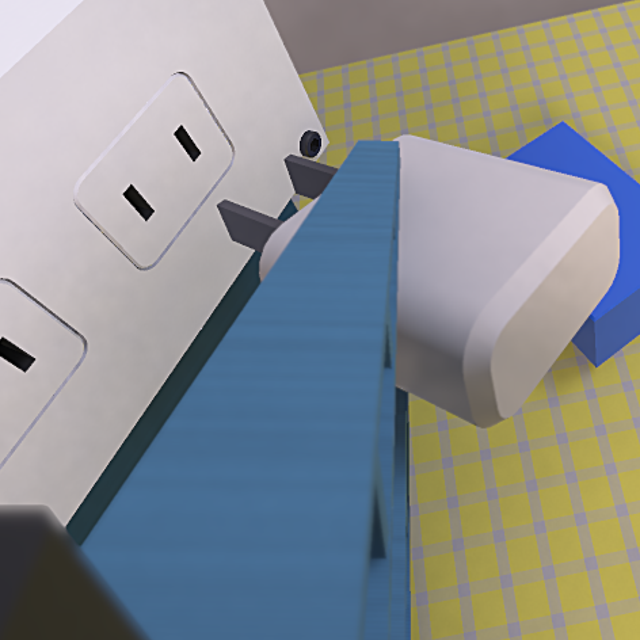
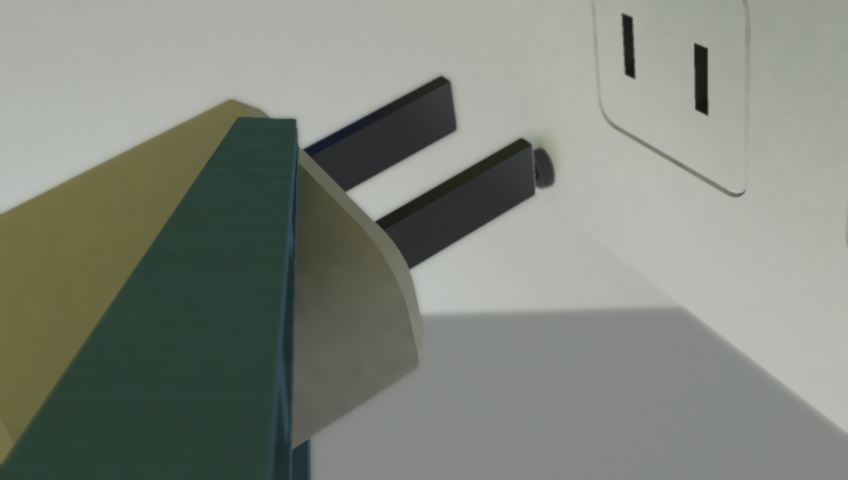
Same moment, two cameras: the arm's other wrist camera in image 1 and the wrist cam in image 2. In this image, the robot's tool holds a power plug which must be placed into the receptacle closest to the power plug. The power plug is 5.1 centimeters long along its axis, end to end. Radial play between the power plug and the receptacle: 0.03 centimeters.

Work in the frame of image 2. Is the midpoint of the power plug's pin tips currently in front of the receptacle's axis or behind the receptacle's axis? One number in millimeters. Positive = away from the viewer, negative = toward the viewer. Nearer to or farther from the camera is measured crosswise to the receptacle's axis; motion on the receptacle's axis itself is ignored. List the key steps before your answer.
Image 2: tip at (490, 131), receptacle at (663, 62)
Image 1: tip at (260, 195), receptacle at (164, 172)
Let g be the gap along the axis, d the offset away from image 2's camera, and s the offset downward in image 2
s ≈ 1.6 mm
In image 2 it looks 17.3 mm out along the axis: 0.86 g + 0.52 d = 17.3
In image 1 it looks -0.6 mm across the axis (down is positive): -1.0 d - 0.06 s = -0.6
Solving: g = 19.8 mm, d = 0.5 mm
Answer: 0.5
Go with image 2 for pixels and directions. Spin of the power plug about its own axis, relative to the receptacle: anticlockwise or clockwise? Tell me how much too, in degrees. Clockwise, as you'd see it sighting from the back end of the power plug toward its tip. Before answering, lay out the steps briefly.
Across its tip, its midline runs from (448, 98) to (536, 168)
Matched to the receptacle, that would run from (451, 113) to (534, 152)
So it's rolled about 15° clockwise
Answer: clockwise, 15°
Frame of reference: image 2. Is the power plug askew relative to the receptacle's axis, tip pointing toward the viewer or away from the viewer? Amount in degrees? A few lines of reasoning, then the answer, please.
If it were straight, the power plug would be seen about 69° from end-on
It's seen about 65° from end-on
Its back end leans 69 - 65 = 4° toward the viewer, so its tip points away from the viewer
Answer: away, 4°
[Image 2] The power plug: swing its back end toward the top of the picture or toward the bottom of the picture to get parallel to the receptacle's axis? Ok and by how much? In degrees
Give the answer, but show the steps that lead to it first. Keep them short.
Tip at (490, 131)
30 mm back along its center line: (217, 286)
If it were straight, that would be at (188, 225)
The difference has a component of 65.8 px toward the bottom of the picture
At about 11.36 px/mm, that's 65.8 / 11.36 = 5.8 mm
Its back end leans asin(5.8 / 30) = 11° that way, so its tip points toward the top of the picture
Answer: up, 11°
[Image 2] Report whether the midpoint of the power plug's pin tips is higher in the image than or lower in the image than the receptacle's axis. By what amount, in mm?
lower, 1.6 mm
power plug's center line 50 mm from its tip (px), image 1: (553, 301)
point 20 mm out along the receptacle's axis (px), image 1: (266, 201)
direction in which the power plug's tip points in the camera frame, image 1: [-0.82, -0.26, 0.52]
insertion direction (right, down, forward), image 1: [-0.91, -0.24, 0.33]
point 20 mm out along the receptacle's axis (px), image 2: (486, 116)
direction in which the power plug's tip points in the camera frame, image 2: [0.82, -0.48, 0.32]
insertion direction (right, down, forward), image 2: [0.91, -0.30, 0.28]
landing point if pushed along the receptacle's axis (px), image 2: (664, 78)
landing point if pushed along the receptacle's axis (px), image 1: (158, 167)
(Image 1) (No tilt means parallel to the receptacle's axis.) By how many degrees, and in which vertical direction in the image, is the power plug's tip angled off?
3° up
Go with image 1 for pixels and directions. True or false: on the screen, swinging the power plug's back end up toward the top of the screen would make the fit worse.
False
